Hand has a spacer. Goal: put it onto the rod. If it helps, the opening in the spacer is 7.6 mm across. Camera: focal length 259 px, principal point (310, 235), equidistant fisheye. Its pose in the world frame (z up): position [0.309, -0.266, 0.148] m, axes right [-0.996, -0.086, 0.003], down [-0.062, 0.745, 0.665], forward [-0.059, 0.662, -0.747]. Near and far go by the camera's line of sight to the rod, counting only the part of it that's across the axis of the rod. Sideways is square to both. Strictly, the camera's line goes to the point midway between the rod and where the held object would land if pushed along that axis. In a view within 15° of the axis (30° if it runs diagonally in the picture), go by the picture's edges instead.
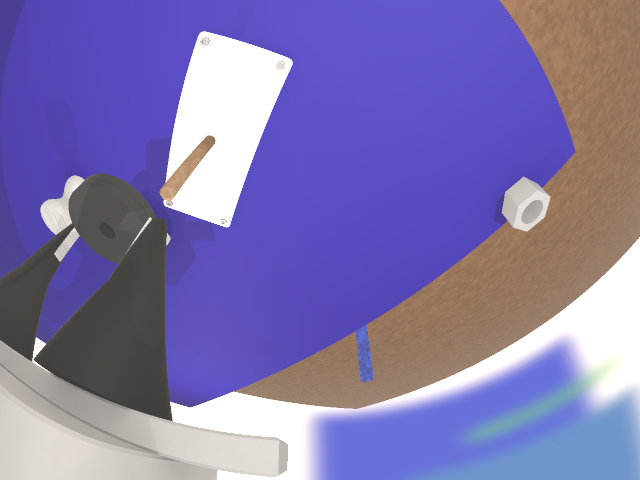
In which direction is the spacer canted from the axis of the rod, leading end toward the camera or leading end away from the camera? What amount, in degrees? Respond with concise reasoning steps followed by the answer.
If it were straight, the spacer would be seen about 54° from end-on
It's seen about 55° from end-on
Its rear end leans 55 - 54 = 1° away from the camera, so its leading end points toward the camera
=> toward, 1 degree
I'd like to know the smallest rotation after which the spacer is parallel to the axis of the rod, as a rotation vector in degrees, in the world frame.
[2, 0, 0]
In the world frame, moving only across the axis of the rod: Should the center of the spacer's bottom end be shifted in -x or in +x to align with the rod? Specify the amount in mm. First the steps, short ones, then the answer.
Move down in the image ≈ 10.8 mm, along [-0.66, 0.75, 0.00]
Move away from the camera ≈ -4.4 mm, along [0.75, 0.66, 0.00]
x: 10.8 × -0.66 + -4.4 × 0.75 = -10.4 mm
=> -x, 10.4 mm
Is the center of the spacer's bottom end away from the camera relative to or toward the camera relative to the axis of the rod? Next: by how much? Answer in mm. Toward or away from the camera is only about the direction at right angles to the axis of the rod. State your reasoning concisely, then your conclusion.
Leading end at (117, 216), rod at (165, 195)
Gap along the axis ≈ 21.7 mm
Pushed straight on, it lands at (143, 185)
Its miss has a component of 7.4 px away from the camera
Scale that way ≈ 1.67 px/mm
Offset = 7.4 / 1.67 = 4.4 mm
=> away, 4.4 mm
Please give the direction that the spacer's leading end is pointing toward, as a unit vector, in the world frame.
[0.00, -0.03, -1.00]
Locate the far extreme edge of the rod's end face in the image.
(163, 198)
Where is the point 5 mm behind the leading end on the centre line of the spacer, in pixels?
(110, 225)
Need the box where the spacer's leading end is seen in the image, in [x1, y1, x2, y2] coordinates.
[79, 173, 159, 252]
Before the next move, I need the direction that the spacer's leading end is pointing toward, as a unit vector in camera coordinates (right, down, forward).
[0.00, -0.69, 0.73]
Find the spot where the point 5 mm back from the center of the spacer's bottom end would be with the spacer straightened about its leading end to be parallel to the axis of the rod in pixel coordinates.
(110, 225)
